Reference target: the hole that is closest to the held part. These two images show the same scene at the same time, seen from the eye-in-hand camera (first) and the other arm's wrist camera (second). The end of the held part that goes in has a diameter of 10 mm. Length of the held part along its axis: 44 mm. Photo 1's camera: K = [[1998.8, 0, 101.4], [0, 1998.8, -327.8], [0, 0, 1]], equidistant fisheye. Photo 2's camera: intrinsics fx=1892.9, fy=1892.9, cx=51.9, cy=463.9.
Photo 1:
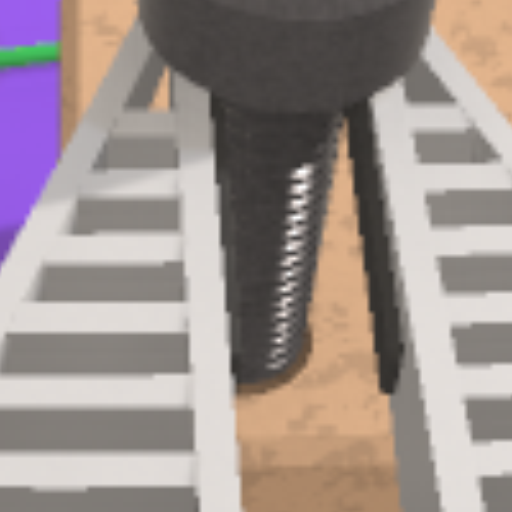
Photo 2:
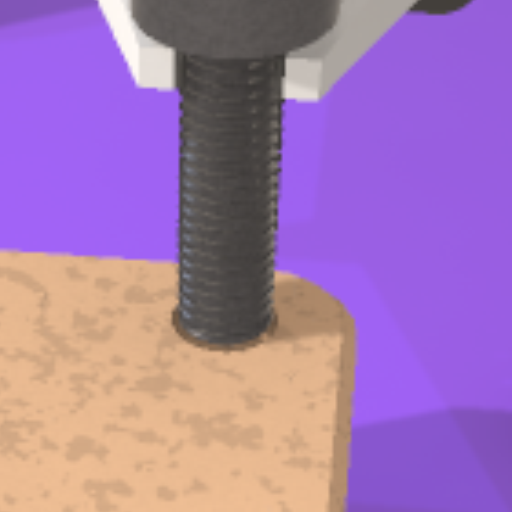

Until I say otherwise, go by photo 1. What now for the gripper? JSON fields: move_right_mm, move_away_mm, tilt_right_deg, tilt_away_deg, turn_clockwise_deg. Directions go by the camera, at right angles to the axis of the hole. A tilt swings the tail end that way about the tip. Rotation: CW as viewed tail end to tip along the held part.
{"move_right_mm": 0.0, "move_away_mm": -0.1, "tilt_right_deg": 0, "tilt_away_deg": 0, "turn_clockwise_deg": 0}
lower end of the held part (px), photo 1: (240, 335)
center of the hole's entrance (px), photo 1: (240, 337)
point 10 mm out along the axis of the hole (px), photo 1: (251, 257)
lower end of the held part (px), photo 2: (224, 317)
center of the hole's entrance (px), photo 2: (224, 318)
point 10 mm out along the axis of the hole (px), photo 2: (227, 239)
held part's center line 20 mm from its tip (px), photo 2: (230, 153)
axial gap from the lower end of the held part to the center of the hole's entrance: 0.2 mm
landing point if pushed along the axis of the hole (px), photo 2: (224, 319)
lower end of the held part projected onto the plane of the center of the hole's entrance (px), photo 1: (240, 336)
